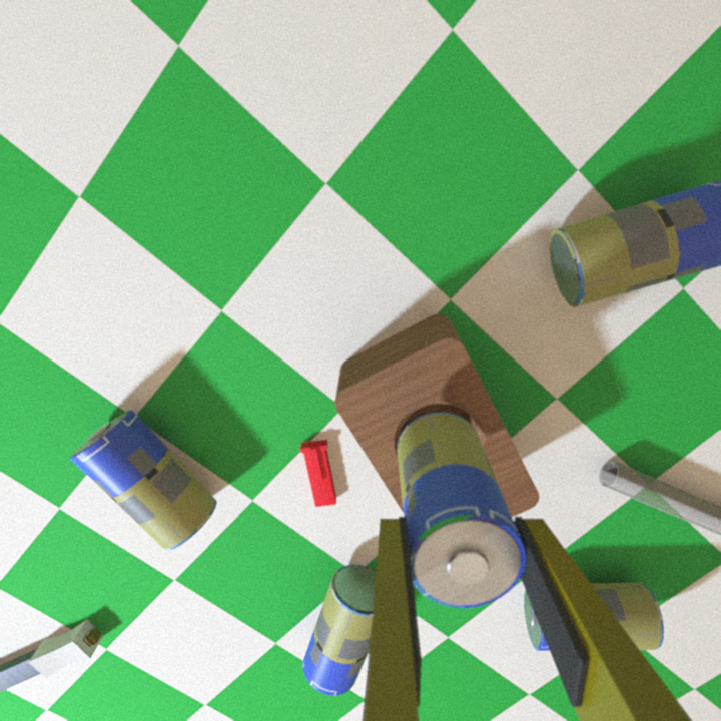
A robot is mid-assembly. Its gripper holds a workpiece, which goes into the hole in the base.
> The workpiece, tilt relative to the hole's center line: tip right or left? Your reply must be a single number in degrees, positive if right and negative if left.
-0.4

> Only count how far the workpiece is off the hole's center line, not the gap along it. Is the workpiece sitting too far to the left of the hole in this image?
Yes

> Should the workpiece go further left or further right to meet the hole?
right

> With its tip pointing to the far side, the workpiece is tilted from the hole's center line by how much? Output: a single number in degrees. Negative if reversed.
0.5

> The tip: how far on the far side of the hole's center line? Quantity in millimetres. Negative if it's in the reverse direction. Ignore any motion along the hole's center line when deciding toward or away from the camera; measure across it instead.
-4.1

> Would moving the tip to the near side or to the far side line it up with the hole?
far side
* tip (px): [438, 448]
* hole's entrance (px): [439, 441]
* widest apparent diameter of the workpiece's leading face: 83 px
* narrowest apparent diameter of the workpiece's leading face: 72 px
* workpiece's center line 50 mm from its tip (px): [467, 564]
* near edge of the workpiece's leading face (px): [429, 412]
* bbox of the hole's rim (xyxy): [399, 406, 479, 475]
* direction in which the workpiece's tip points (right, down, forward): [0.00, -0.35, 0.94]

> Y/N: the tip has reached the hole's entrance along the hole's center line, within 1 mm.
no
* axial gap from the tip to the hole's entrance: 10.9 mm
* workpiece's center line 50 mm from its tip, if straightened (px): [466, 566]
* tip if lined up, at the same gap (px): [443, 459]
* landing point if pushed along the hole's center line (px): [434, 431]
